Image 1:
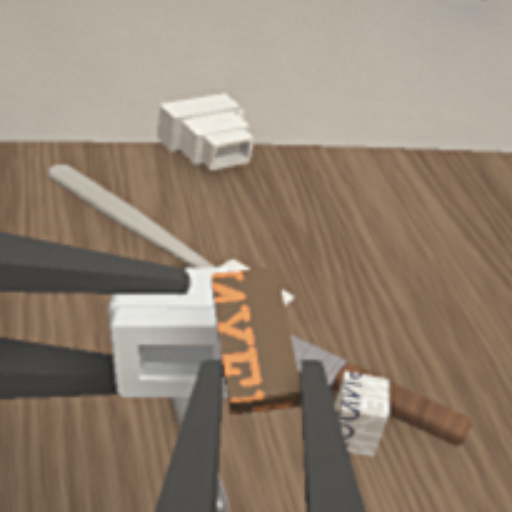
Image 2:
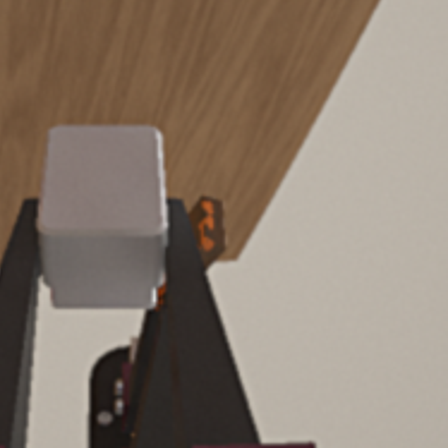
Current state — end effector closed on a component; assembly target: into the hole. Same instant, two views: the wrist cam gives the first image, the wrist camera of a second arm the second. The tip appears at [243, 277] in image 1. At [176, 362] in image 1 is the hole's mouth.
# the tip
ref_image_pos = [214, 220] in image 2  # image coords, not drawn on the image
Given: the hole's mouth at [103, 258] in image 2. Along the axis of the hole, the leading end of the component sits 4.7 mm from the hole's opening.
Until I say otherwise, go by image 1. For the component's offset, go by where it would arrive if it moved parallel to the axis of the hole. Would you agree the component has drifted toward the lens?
Yes
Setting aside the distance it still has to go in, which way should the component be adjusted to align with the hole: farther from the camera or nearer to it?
Farther
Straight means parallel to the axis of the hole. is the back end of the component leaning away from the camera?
yes
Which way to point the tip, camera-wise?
Away from the camera.
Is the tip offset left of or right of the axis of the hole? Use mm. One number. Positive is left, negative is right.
-13.1
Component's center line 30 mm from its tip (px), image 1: [264, 397]
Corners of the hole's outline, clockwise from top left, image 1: [137, 346], [212, 347], [213, 378], [141, 377]
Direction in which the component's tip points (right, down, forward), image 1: [-0.17, -0.77, 0.61]
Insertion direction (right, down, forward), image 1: [-0.03, -0.48, 0.87]
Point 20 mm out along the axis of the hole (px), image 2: [104, 317]
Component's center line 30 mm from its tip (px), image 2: [161, 284]
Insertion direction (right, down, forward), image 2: [0.00, -0.80, -0.60]
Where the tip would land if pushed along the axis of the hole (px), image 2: [216, 205]
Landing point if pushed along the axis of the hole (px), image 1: [244, 266]
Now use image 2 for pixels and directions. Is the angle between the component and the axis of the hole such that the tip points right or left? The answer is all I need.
Right
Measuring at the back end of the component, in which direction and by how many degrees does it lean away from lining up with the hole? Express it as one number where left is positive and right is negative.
+23°
